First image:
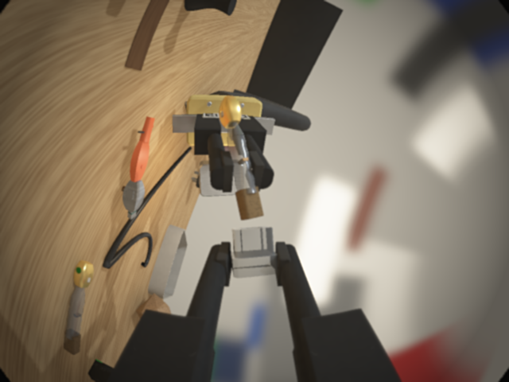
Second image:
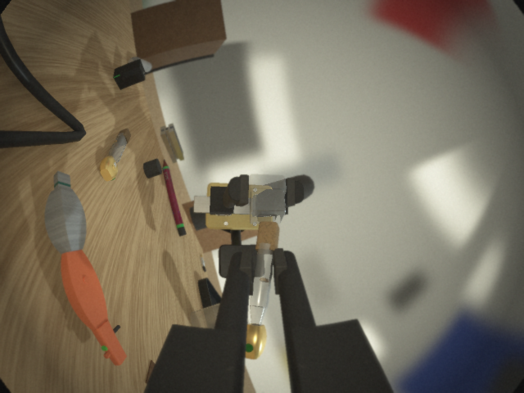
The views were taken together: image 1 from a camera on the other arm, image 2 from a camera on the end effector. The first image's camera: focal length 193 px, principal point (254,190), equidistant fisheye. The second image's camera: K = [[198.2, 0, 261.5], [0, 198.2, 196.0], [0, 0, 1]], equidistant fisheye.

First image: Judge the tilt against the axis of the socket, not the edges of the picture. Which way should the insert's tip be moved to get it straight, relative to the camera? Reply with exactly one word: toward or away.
toward
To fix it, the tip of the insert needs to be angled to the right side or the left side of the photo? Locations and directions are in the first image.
It needs to be angled to the left side.
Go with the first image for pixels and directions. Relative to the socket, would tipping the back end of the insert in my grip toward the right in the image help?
Yes
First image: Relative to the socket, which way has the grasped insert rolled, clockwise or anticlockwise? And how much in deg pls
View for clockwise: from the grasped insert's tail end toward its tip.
19° anticlockwise
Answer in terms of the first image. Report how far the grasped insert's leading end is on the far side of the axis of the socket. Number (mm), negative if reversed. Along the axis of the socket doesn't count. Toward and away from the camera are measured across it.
1.7
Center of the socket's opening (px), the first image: (250,227)
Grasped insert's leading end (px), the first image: (252,218)
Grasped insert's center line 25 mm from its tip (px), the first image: (242,174)
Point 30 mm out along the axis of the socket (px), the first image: (247,173)
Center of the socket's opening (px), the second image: (266,218)
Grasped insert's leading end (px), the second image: (269,225)
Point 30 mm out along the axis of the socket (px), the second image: (268,268)
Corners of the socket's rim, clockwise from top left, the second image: (258,214), (277,214), (274,221), (256,221)
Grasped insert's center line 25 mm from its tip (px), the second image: (264,267)
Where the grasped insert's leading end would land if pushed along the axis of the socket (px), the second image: (269,217)
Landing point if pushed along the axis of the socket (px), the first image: (252,227)
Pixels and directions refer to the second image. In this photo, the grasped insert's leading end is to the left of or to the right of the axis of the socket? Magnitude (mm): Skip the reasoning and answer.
1.6 mm right
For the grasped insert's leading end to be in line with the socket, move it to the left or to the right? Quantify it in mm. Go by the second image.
1.6 mm left
